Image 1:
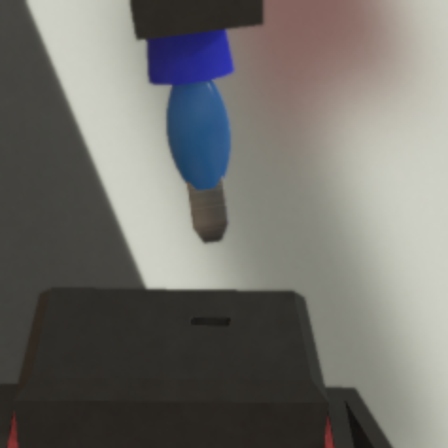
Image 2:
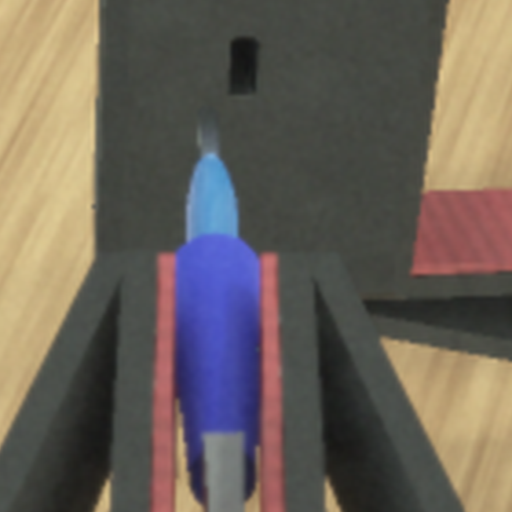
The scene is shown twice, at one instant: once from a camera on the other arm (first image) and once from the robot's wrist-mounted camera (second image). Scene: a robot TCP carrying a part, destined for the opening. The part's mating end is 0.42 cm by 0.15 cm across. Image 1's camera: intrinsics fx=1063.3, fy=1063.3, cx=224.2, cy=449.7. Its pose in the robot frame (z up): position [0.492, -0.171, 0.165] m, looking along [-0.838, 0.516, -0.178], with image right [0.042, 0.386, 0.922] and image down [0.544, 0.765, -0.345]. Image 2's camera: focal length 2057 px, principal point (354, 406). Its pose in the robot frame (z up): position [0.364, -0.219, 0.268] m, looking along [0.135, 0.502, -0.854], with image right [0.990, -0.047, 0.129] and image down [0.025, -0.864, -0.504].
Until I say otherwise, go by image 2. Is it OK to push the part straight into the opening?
Not yet. Tilt the part's tail end 3° right and 8° towards the camera, pivoting on its tip. Roll it 4° clockwise, as seen from its tail end. Move the part 3.2 mm right and 0.8 mm away from the camera. Then push it straight in.
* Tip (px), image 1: (212, 241)
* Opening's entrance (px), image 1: (210, 321)
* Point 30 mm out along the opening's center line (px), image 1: (217, 63)
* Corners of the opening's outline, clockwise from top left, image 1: (190, 316), (229, 317), (230, 325), (190, 324)
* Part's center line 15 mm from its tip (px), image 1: (196, 113)
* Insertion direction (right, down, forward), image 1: [-0.03, 0.83, 0.56]
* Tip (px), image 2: (207, 117)
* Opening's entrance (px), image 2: (243, 67)
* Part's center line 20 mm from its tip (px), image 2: (215, 298)
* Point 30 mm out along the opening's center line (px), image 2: (278, 273)
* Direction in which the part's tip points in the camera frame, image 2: [-0.08, -0.69, 0.72]
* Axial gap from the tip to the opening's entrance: 8.8 mm
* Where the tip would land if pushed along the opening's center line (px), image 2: (200, 63)
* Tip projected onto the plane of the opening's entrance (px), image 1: (210, 308)
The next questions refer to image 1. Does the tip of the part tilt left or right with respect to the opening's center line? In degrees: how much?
9° right
